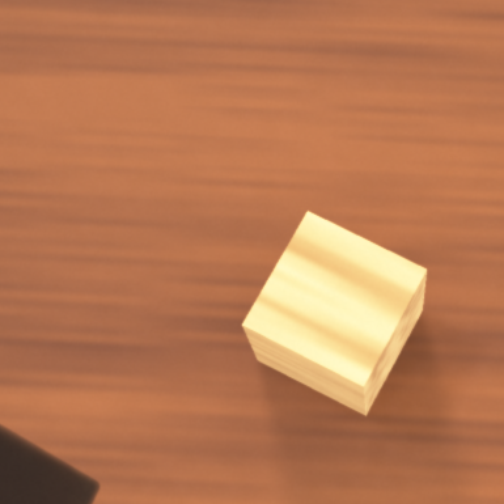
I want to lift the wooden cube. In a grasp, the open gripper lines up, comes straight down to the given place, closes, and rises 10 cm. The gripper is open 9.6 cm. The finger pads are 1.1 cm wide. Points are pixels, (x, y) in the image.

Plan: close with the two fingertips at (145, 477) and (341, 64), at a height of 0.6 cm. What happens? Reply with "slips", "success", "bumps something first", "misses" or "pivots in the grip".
misses
